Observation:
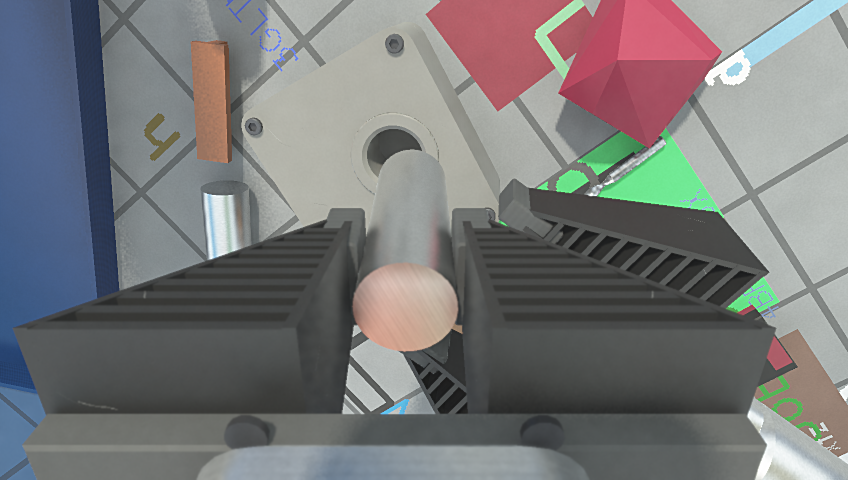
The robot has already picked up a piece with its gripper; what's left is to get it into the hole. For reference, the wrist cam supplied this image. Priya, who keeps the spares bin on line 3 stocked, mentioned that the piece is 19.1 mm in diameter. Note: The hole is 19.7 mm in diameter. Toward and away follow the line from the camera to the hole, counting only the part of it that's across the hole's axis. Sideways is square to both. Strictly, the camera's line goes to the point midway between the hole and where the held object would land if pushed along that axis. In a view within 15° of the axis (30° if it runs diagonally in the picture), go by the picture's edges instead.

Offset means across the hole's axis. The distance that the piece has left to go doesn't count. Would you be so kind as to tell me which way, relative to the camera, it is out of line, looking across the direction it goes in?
Toward the camera
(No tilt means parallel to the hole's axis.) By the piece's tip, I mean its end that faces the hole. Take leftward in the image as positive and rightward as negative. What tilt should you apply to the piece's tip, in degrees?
-7°
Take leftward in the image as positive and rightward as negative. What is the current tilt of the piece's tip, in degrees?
7°
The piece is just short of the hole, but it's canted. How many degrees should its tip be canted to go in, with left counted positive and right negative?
-7°
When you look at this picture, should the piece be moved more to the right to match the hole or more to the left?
left
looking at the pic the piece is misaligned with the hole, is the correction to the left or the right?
to the left
